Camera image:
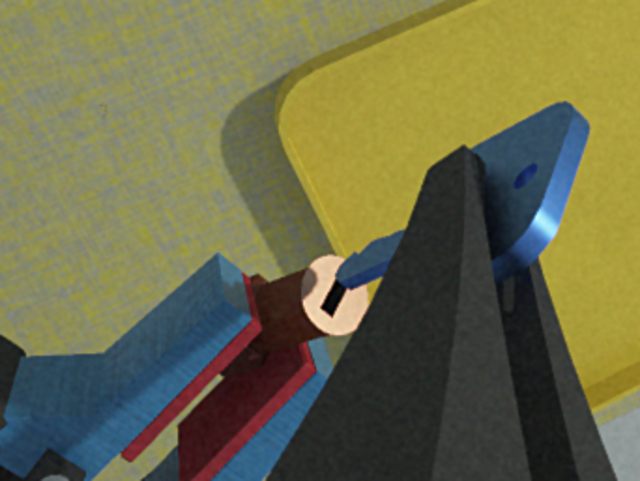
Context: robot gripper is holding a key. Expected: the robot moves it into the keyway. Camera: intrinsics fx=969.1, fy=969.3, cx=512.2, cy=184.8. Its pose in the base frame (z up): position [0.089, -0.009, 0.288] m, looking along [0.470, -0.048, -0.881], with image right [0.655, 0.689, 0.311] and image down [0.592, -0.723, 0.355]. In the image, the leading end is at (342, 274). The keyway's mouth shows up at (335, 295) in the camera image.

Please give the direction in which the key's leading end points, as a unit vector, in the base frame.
[0.05, -0.74, -0.67]

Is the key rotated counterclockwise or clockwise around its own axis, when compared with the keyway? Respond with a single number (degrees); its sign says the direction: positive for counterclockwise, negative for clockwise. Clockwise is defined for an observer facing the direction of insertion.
0

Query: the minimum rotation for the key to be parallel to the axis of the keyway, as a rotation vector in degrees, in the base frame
[2, 2, -2]

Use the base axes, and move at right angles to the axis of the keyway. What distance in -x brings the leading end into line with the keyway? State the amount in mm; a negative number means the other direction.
-3

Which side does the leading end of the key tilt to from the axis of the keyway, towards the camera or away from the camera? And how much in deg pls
0 degrees

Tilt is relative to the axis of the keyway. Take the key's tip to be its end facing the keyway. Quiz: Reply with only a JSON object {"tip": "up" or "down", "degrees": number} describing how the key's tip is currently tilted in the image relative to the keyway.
{"tip": "down", "degrees": 4}

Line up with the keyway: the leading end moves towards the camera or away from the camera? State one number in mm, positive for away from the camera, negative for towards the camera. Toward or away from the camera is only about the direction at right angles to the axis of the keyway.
2
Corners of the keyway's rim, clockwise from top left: (338, 271), (351, 282), (332, 318), (319, 308)
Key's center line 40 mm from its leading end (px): (522, 190)
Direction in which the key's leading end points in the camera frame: [-0.68, 0.33, 0.65]
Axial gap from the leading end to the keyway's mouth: 6 mm
